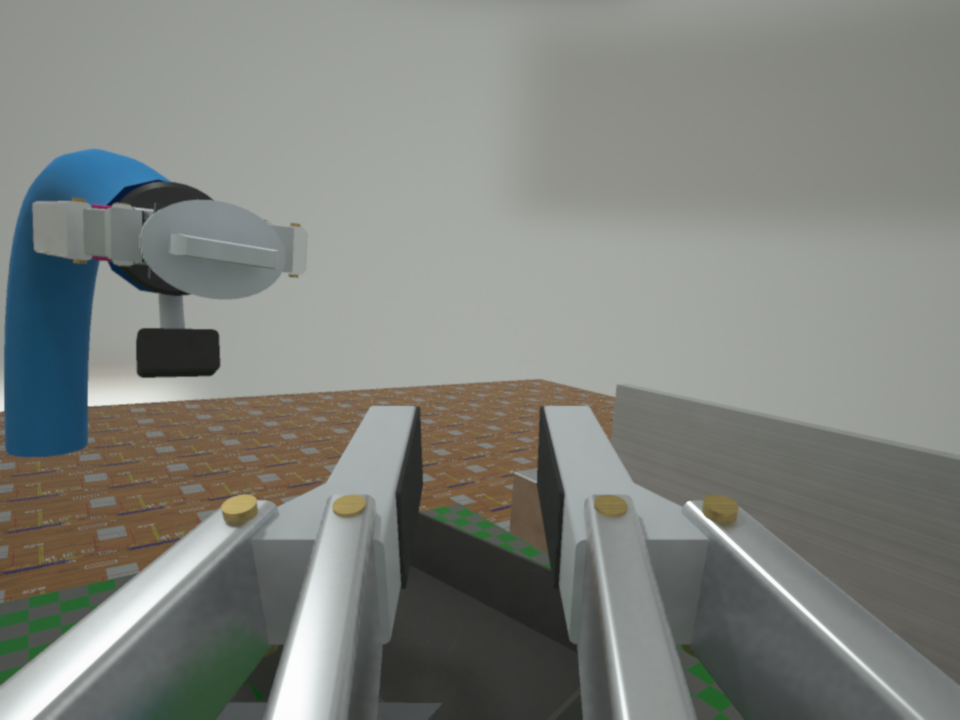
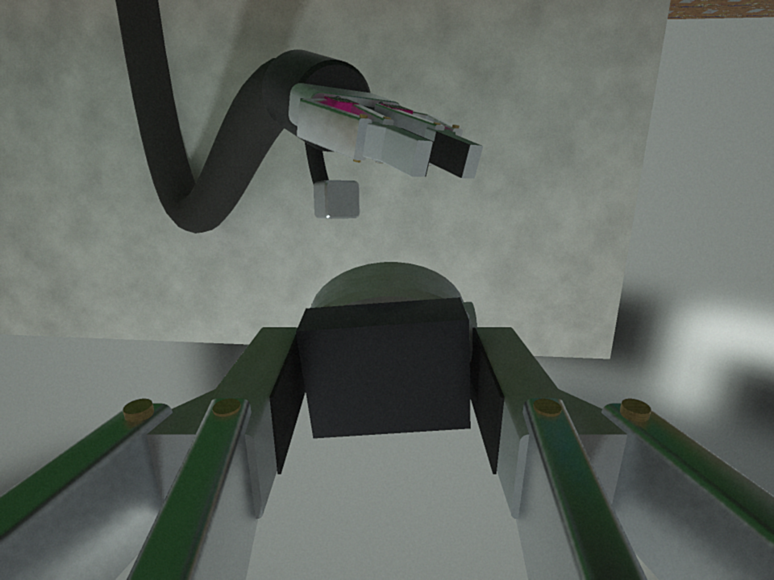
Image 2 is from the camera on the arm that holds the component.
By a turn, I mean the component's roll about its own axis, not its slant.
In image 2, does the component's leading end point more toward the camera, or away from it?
Away
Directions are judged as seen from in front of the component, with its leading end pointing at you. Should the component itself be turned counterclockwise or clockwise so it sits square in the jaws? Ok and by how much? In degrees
4.4 degrees counterclockwise
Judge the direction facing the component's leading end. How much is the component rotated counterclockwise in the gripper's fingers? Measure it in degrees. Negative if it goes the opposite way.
-4.4
